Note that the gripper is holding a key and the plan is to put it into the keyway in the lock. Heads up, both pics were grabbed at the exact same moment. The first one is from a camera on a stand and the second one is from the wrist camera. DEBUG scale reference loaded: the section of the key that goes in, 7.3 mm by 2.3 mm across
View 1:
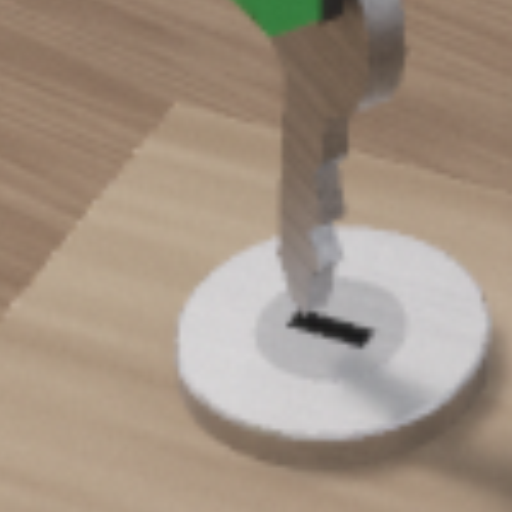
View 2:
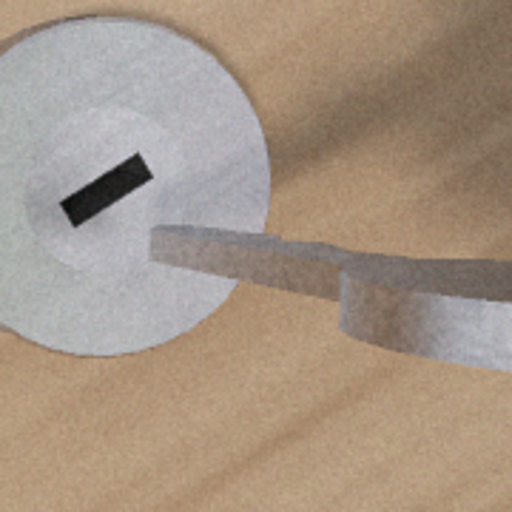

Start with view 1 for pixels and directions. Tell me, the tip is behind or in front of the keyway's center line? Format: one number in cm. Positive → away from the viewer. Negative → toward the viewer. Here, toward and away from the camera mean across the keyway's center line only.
-0.3
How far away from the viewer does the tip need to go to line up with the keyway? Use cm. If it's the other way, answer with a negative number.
0.3
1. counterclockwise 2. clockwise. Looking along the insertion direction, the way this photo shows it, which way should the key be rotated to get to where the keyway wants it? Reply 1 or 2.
1
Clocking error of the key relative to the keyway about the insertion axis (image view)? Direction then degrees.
CW 33 deg
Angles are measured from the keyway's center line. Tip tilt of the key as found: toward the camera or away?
As found, the tip is tilted 2° away from the camera.
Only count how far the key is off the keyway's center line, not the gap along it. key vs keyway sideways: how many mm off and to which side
2 mm, left
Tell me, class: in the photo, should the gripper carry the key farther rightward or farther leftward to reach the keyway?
It should carry it farther rightward.
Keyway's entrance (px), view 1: (330, 328)
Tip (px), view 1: (309, 302)
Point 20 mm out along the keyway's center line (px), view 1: (320, 148)
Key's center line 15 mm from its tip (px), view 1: (315, 168)
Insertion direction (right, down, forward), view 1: [0.16, 0.62, 0.77]
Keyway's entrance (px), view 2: (106, 190)
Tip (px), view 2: (170, 239)
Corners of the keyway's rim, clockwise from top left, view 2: (58, 202), (138, 151), (154, 177), (74, 228)
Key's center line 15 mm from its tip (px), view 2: (311, 266)
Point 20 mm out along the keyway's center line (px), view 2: (258, 231)
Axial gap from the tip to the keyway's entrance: 0.6 cm
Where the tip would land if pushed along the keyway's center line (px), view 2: (129, 226)
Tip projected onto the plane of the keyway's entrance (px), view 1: (312, 354)
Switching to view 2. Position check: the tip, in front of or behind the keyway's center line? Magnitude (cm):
0.3 cm behind
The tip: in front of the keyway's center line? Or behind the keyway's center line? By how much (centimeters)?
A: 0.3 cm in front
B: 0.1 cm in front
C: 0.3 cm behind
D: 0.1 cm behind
C
